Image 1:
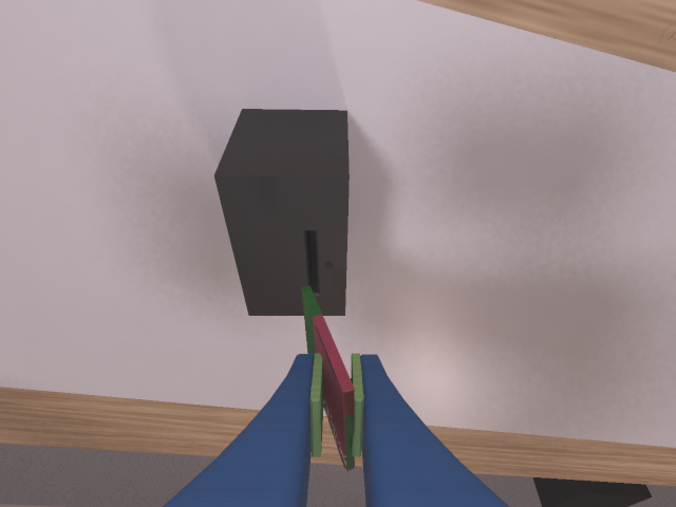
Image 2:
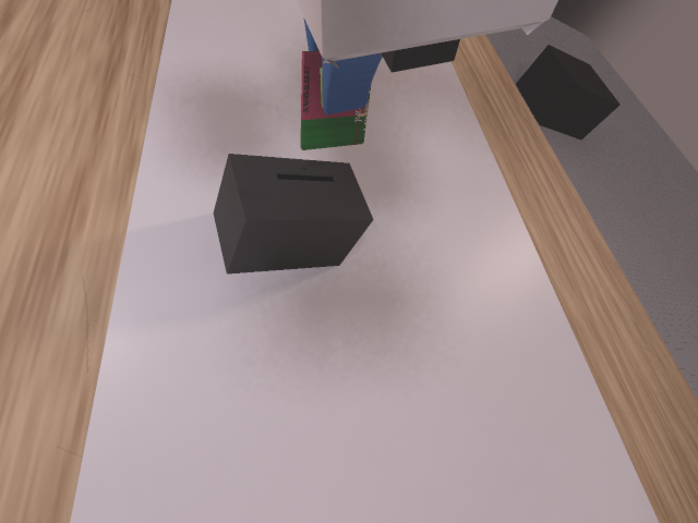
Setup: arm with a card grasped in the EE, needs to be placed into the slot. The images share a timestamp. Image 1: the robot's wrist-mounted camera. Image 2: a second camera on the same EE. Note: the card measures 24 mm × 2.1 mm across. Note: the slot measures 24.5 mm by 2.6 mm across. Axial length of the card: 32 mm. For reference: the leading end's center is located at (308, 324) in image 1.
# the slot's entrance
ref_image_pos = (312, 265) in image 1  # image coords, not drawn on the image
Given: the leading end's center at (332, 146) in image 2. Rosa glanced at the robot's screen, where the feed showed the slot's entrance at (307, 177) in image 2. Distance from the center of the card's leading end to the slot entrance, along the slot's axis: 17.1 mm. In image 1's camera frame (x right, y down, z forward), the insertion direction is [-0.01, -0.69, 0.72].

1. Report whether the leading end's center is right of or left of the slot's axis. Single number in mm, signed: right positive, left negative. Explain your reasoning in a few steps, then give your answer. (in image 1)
Leading end at (308, 324), slot at (312, 265)
Gap along the axis ≈ 17.1 mm
Pushed straight in, it lands at (312, 275)
Its miss has a component of 0.7 px right
Scale that way ≈ 3.59 px/mm
Offset = 0.7 / 3.59 = 0.2 mm
Answer: +0.2
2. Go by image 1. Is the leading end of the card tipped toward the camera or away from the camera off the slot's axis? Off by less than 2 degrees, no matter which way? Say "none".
away
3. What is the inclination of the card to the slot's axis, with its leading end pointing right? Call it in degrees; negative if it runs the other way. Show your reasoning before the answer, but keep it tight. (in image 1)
Leading end at (308, 324)
30 mm back along its center line: (346, 425)
If it were straight, that would be at (300, 450)
The difference has a component of 43.2 px right
At about 5.16 px/mm, that's 43.2 / 5.16 = 8.4 mm
Its tail end leans asin(8.4 / 30) = 16° that way, so its leading end points left
Answer: -16
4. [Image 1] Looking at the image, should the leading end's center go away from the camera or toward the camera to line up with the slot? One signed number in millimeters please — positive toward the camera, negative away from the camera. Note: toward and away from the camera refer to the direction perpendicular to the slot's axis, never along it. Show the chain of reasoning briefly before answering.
Image 1: leading end at (308, 324), slot at (312, 265)
Image 2: leading end at (332, 146), slot at (307, 177)
Let g be the gap along the axis, d the offset away from image 1's camera, and s the offset to the right in image 1
s ≈ 0.2 mm
In image 1 it looks 14.9 mm out along the axis: 0.72 g + 0.7 d = 14.9
In image 2 it looks 3.3 mm across the axis (right is positive): 0.87 d - 0.49 s = 3.3
Solving: g = 16.9 mm, d = 3.9 mm
Answer: +3.9
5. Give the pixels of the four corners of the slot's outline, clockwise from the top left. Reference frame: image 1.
(305, 231), (315, 232), (318, 294), (309, 294)
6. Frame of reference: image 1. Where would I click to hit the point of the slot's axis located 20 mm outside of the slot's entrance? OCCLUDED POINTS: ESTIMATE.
(308, 325)
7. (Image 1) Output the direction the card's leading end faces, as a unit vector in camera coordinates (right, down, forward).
[-0.31, -0.49, 0.81]
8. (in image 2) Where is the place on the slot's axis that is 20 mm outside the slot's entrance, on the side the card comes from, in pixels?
(326, 138)
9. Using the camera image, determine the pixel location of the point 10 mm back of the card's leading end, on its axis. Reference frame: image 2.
(334, 119)
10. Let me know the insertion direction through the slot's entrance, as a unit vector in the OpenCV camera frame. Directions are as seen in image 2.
[-0.42, 0.53, 0.74]
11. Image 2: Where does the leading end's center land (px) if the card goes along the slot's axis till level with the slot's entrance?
(316, 177)
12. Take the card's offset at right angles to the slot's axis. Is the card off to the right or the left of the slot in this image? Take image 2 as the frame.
The right
